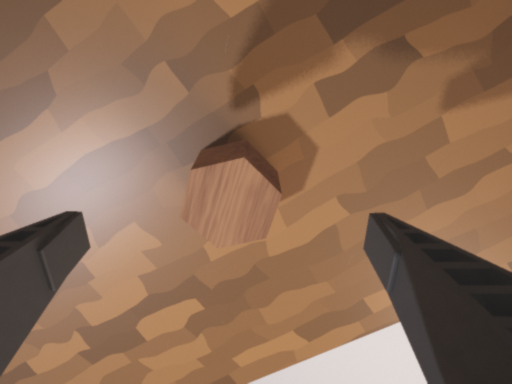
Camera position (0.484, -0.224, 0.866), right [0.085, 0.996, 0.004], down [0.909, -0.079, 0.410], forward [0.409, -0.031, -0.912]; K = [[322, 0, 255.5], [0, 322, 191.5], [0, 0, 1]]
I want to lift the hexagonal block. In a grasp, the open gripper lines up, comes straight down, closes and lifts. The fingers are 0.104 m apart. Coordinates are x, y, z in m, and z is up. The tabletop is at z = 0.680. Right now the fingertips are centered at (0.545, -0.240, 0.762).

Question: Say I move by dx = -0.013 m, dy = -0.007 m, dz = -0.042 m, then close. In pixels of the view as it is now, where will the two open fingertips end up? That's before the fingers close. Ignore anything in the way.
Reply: (105, 161) and (324, 162)

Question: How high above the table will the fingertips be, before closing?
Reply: 0.040 m

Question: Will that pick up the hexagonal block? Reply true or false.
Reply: false

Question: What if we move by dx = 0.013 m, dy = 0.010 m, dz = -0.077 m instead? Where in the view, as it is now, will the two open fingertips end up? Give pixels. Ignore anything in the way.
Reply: (169, 181) and (340, 182)

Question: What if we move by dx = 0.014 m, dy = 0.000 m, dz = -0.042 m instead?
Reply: (134, 210) and (338, 211)

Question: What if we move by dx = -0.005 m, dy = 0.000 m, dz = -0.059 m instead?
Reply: (136, 164) and (331, 165)

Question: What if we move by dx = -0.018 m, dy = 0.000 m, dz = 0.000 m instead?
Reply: (72, 185) and (368, 187)
